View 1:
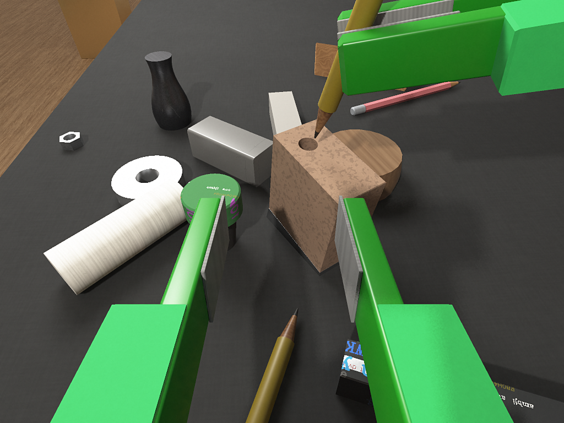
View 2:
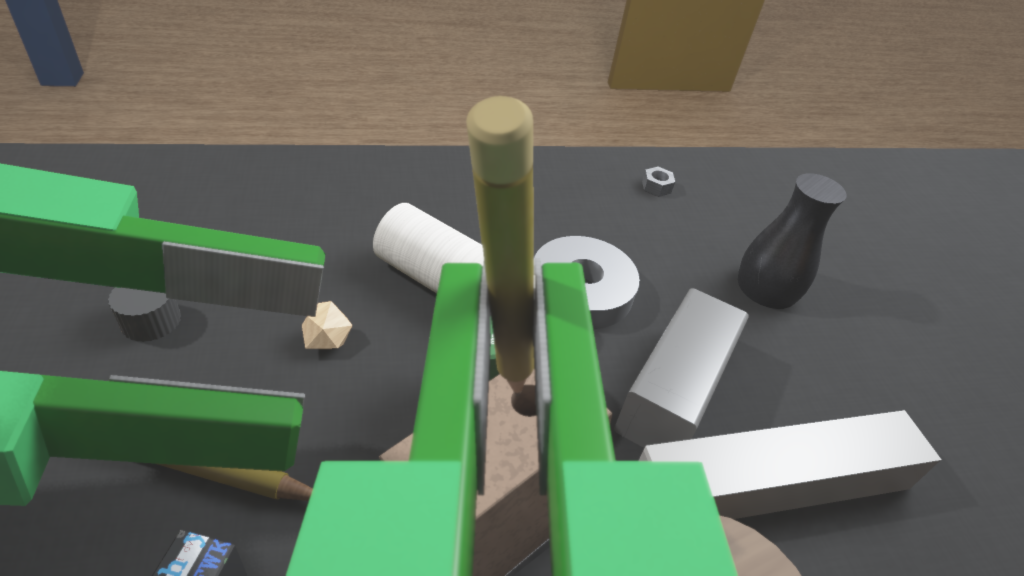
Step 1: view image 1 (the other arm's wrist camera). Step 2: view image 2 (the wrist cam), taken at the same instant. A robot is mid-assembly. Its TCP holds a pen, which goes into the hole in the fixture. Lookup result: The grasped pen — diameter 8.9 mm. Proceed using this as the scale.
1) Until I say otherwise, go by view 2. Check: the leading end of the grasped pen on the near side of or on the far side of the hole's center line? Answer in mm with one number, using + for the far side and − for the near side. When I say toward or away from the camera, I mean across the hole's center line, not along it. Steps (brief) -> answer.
View 2: leading end at (517, 394), hole at (529, 400)
View 1: leading end at (314, 137), hole at (308, 144)
Let g be the gap along the axis, d the offset away from view 2's camera, and s the offset to the right in view 2
s ≈ -3.2 mm
In view 2 it looks 1.2 mm out along the axis: 0.51 g + 0.86 d + 0.01 s = 1.2
In view 1 it looks 3.5 mm out along the axis: 0.77 g - 0.01 d + 0.64 s = 3.5
Solving: g = 7.2 mm, d = -2.8 mm
Answer: -2.8
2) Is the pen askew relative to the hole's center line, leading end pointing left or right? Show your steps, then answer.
Leading end at (517, 394)
50 mm back along its center line: (511, 300)
If it were straight, that would be at (519, 267)
The difference has a component of 6.6 px left
At about 4.96 px/mm, that's 6.6 / 4.96 = 1.3 mm
Its rear end leans asin(1.3 / 50) = 1° that way, so its leading end points right
Answer: right
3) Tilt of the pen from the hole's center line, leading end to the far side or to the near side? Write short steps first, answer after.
Leading end at (517, 394)
50 mm back along its center line: (511, 300)
If it were straight, that would be at (519, 267)
The difference has a component of 30.2 px to the near side
At about 3.77 px/mm, that's 30.2 / 3.77 = 8.0 mm
Its rear end leans asin(8.0 / 50) = 9° that way, so its leading end points to the far side
Answer: far side
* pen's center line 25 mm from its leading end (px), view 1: (331, 96)
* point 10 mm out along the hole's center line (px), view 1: (310, 128)
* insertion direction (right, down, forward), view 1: [-0.06, 0.62, 0.78]
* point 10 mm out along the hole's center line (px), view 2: (530, 380)
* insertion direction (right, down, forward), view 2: [0.00, 0.65, 0.76]
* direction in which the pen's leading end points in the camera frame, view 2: [0.03, 0.52, 0.86]
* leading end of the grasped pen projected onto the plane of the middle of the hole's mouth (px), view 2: (517, 408)
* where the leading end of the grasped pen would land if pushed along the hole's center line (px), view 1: (313, 148)
